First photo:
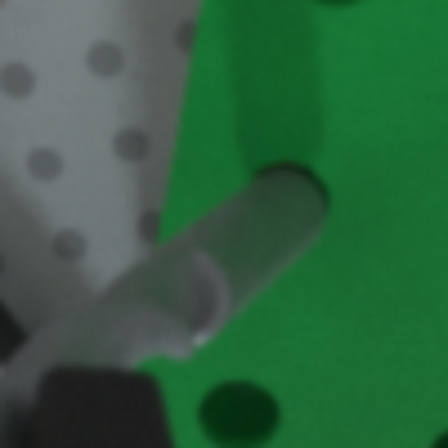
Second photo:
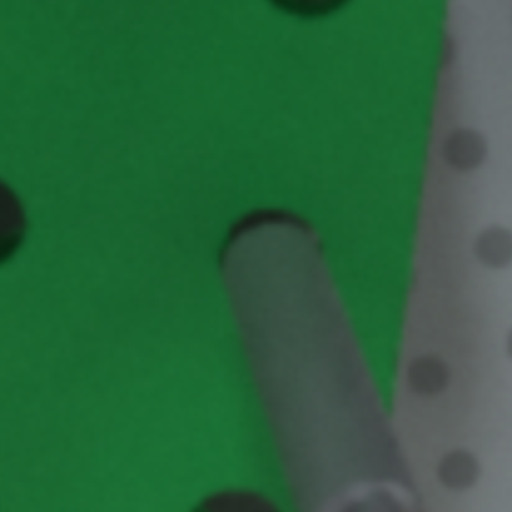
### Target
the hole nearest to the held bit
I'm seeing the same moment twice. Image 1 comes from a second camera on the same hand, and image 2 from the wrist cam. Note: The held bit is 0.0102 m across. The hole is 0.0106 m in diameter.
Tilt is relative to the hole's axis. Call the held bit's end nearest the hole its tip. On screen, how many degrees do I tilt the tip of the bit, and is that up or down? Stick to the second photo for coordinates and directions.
14°, down
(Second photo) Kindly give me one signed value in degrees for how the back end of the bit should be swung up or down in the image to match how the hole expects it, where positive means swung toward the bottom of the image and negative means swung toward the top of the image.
-14°
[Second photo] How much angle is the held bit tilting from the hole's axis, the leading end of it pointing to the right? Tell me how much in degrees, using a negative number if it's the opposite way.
-10
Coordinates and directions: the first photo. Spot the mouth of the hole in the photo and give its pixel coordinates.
[285, 203]
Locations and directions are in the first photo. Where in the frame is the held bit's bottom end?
[284, 212]
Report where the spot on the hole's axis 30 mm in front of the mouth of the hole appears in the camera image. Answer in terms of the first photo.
[273, 317]
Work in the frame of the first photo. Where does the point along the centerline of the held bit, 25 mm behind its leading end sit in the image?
[236, 250]
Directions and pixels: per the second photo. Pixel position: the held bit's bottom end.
[270, 264]
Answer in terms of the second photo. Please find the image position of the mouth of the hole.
[271, 258]
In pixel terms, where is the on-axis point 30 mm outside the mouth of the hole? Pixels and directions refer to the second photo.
[264, 336]
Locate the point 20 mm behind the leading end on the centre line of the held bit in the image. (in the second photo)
[305, 360]
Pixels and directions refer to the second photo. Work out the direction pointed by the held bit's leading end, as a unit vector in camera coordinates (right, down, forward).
[-0.28, -0.41, 0.87]
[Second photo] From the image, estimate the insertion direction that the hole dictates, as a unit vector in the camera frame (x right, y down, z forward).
[-0.11, -0.19, 0.98]
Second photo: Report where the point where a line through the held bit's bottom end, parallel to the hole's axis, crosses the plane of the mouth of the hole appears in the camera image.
[271, 258]
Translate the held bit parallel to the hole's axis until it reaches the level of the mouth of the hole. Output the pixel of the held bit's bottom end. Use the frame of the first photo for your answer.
[285, 203]
